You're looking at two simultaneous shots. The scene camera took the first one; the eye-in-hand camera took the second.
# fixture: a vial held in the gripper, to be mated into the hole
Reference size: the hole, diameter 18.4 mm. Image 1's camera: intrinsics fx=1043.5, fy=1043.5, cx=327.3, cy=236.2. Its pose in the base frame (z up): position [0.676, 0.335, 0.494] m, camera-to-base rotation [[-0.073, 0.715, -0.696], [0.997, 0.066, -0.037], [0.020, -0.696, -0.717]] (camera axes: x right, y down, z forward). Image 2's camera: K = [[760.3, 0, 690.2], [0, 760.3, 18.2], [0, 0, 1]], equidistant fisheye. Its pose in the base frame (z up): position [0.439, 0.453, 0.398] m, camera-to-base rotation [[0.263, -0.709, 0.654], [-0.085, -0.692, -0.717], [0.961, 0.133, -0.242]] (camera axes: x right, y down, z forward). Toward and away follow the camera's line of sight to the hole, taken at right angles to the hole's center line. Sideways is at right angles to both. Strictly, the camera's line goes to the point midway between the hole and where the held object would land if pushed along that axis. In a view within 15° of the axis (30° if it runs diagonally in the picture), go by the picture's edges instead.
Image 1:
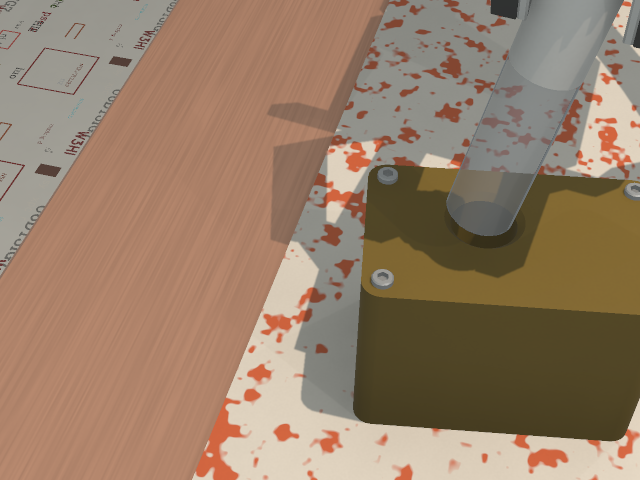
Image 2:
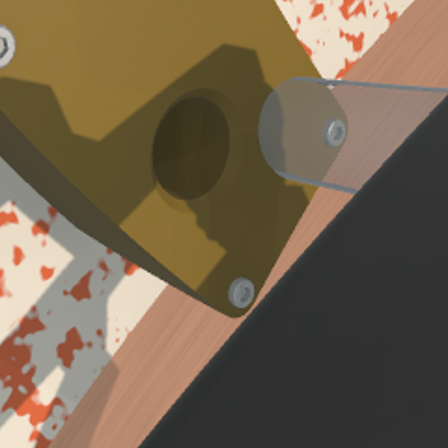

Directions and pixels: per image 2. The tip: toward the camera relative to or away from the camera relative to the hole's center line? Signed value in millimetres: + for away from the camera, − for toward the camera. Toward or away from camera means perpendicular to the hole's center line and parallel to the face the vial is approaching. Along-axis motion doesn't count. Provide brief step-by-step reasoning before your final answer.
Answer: Image 2: tip at (296, 128), hole at (199, 151)
Image 1: tip at (478, 213), hole at (484, 219)
Let g be the gap along the axis, d the offset away from image 2's camera, and s the offset downward in image 2
s ≈ -9.3 mm
In image 2 it looks 14.8 mm out along the axis: 0.67 g + 0.74 d + 0.04 s = 14.8
In image 1 it looks 1.3 mm out along the axis: 0.72 g - 0.38 d + 0.58 s = 1.3
Solving: g = 13.6 mm, d = 8.2 mm
So: 8.2

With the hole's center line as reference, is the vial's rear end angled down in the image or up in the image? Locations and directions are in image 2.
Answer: Up

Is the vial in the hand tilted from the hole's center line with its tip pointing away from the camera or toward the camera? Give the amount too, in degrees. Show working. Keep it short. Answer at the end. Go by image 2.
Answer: If it were straight, the vial would be seen about 48° from end-on
It's seen about 38° from end-on
Its rear end leans 48 - 38 = 10° toward the camera, so its tip points away from the camera
So: Away, 10°
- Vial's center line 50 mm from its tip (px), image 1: (550, 56)
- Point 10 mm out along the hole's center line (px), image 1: (489, 192)
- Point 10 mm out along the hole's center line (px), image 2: (235, 165)
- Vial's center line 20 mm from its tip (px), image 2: (373, 140)
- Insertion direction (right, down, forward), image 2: [-0.96, -0.13, 0.24]
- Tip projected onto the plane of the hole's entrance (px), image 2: (244, 112)
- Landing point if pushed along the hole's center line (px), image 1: (472, 249)

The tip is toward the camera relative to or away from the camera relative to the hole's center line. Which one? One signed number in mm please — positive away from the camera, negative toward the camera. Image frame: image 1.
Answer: -12.2
